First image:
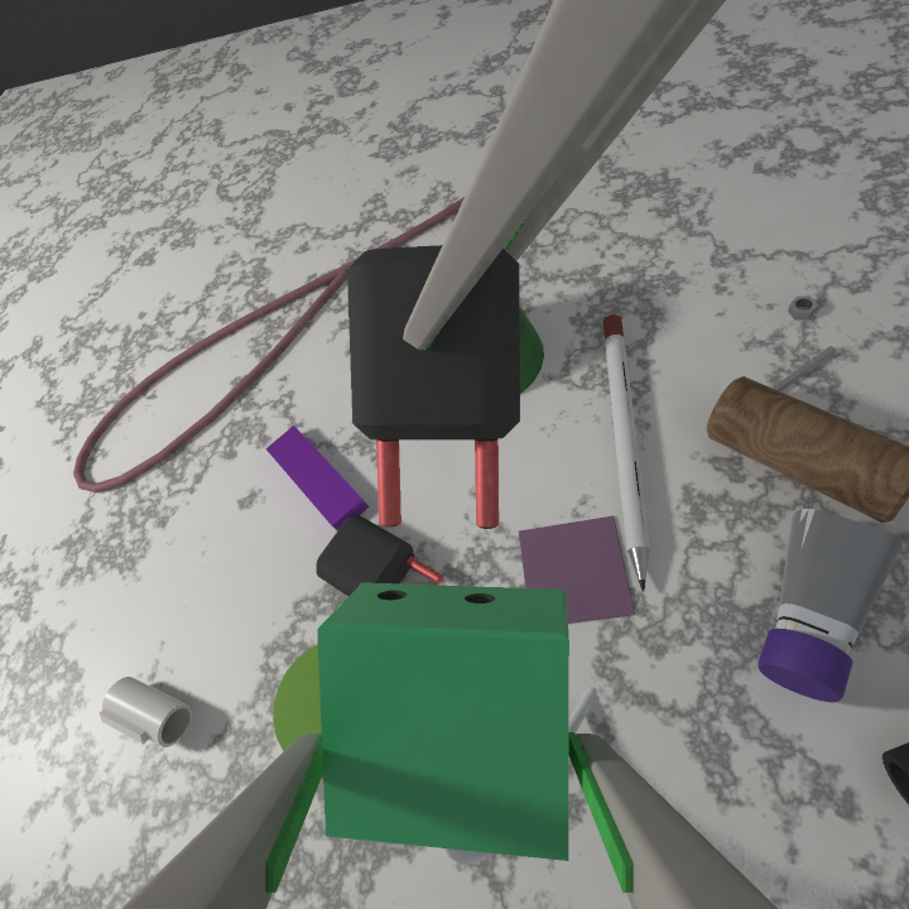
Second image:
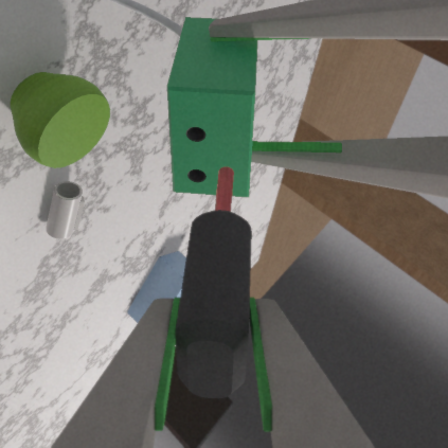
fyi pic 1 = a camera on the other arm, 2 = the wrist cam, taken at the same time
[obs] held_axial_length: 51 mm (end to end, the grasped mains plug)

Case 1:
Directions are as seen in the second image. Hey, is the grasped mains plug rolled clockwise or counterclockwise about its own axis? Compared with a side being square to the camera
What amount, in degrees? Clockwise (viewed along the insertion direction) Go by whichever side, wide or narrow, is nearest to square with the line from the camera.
2° counterclockwise

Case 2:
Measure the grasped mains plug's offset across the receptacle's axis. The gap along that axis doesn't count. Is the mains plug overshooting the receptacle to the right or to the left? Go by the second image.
right

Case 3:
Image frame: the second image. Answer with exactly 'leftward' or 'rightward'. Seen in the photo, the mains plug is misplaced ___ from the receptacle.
rightward

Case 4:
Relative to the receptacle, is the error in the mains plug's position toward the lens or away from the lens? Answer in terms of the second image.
Toward the lens

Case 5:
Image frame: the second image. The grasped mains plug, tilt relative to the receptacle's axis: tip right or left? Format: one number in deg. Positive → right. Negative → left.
0
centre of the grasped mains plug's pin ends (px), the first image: (438, 526)
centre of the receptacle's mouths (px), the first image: (435, 596)
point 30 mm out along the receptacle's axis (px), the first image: (432, 456)
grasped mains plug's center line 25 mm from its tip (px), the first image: (435, 395)
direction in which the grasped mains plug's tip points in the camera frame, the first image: [0.02, 0.99, 0.11]
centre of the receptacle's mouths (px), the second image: (196, 155)
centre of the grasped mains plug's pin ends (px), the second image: (225, 193)
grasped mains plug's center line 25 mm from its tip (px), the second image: (219, 266)
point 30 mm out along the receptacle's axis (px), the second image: (184, 230)
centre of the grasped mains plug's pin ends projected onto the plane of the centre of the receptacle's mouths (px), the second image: (229, 151)
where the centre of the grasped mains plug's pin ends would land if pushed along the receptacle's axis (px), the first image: (440, 615)

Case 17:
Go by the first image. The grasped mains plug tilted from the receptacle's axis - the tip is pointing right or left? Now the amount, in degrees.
0°
